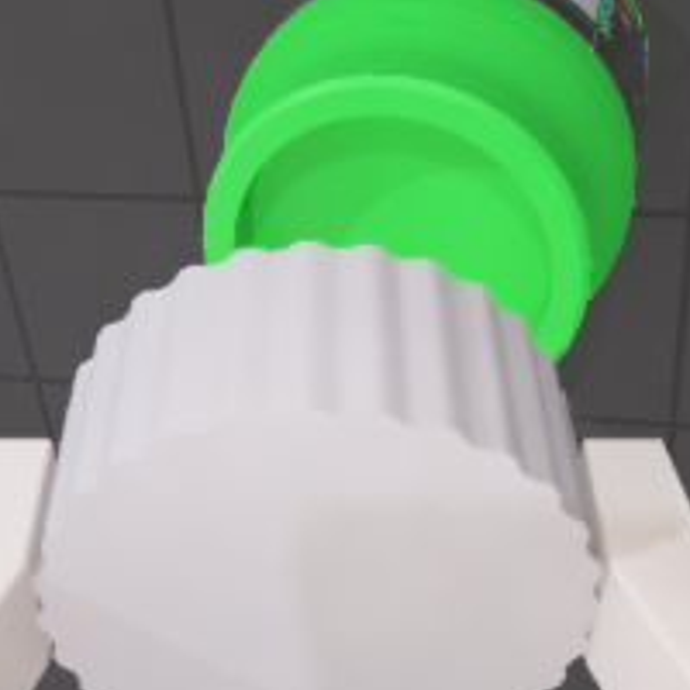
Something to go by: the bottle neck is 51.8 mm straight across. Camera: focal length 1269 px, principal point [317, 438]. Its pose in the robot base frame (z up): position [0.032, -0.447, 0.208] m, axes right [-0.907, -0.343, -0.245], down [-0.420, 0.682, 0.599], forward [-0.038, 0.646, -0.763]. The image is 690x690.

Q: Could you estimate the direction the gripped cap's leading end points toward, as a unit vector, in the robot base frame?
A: [0.26, -0.01, -0.96]

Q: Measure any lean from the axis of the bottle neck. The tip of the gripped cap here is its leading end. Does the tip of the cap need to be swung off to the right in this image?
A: Yes.

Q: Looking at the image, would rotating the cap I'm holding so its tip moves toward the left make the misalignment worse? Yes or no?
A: Yes

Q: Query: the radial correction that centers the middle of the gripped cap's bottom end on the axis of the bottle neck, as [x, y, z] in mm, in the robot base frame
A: [0.6, -7.2, 0.0]

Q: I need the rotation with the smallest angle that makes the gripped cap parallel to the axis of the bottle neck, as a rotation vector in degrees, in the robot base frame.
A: [1, 15, 0]

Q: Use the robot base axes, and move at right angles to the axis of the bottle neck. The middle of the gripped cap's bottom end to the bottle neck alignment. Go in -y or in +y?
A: -y

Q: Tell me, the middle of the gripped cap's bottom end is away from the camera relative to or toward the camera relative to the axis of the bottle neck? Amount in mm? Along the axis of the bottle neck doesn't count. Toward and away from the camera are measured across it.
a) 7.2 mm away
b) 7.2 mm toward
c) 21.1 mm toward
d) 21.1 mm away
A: a

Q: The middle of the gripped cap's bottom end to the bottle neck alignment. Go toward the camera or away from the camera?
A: toward
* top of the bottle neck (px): [388, 269]
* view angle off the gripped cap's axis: 44 deg
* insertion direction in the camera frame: [0.24, -0.60, 0.76]
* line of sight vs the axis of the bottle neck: 32 deg

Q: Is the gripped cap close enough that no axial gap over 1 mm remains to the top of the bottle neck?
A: no
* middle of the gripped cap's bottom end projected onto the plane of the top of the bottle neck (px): [372, 312]
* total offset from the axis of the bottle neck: 7.2 mm
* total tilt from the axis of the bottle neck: 15 deg
